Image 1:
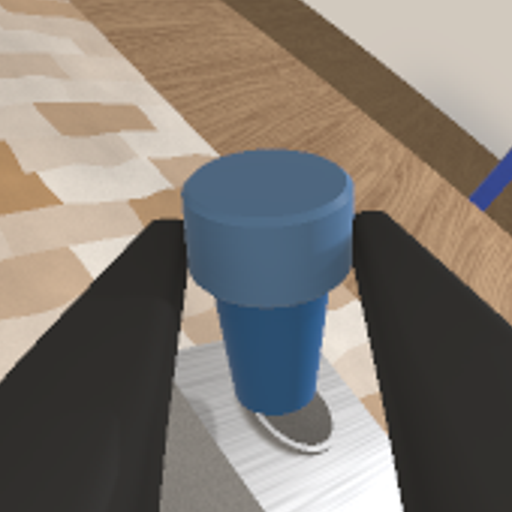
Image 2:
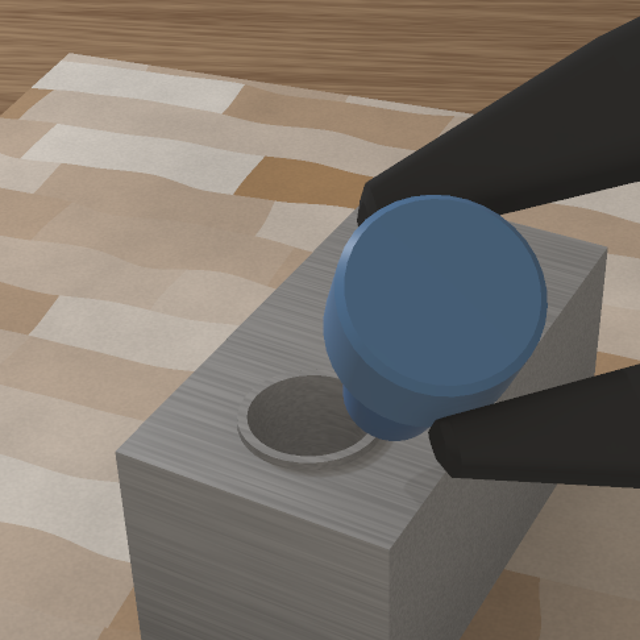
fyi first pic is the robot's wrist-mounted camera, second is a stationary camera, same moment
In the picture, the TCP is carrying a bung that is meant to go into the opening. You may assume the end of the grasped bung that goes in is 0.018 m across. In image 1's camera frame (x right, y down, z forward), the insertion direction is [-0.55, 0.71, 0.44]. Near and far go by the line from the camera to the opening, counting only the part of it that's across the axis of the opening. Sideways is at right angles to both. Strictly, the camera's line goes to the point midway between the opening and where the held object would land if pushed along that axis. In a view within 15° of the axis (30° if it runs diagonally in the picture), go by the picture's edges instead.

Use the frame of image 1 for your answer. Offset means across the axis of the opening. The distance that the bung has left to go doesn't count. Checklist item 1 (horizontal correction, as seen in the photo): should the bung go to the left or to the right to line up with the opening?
Right
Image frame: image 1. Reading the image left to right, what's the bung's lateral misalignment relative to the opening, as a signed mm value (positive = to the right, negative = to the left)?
-4.7 mm
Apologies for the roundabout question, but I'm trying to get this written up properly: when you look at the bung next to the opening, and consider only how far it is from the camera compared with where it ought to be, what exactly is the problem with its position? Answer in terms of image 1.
It's too close to the camera
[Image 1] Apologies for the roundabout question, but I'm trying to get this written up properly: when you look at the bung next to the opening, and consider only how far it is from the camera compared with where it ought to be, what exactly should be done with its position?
Move it farther from the camera
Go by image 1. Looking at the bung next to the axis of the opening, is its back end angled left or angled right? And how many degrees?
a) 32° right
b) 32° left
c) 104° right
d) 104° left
b
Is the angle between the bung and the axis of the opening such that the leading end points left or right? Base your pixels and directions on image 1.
right
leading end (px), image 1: (275, 387)
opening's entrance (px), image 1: (293, 405)
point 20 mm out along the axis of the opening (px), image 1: (355, 340)
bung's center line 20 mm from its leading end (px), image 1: (271, 292)
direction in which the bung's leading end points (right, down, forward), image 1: [0.03, 0.88, 0.48]
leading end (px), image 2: (392, 392)
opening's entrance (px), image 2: (311, 414)
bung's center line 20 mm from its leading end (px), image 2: (415, 346)
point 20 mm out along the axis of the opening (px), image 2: (306, 303)
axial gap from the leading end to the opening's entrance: 9.6 mm
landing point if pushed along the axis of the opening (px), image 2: (392, 444)
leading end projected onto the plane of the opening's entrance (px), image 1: (246, 418)
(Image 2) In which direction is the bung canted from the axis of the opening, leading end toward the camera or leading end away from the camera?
away
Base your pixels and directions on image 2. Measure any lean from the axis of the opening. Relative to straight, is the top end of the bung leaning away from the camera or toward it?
It leans 34 degrees toward the camera.
